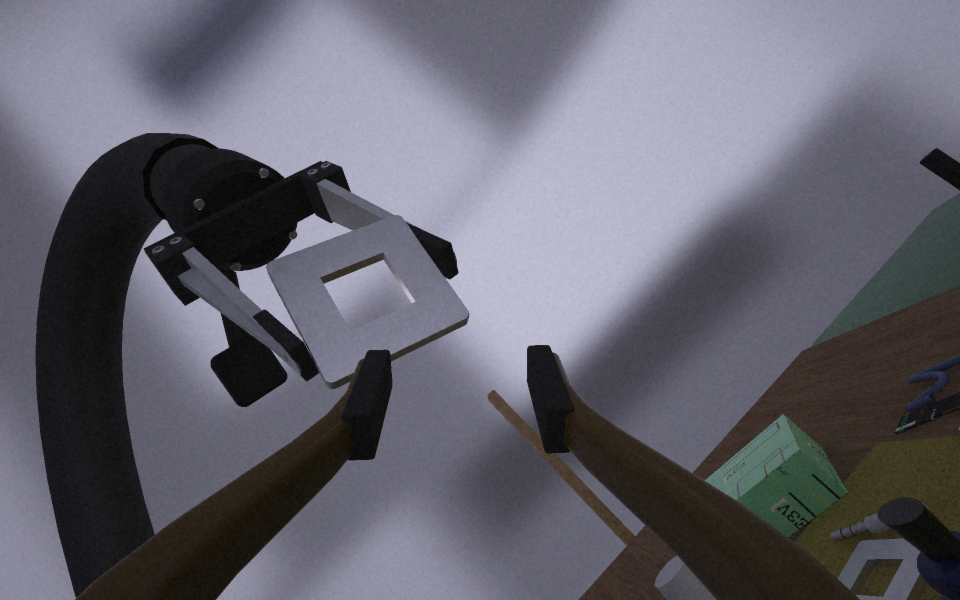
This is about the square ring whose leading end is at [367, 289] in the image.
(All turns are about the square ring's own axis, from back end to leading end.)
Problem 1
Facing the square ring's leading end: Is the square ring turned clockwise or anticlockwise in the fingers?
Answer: clockwise
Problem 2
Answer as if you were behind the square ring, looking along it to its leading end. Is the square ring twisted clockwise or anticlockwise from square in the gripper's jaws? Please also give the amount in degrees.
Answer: anticlockwise, 11.9 degrees
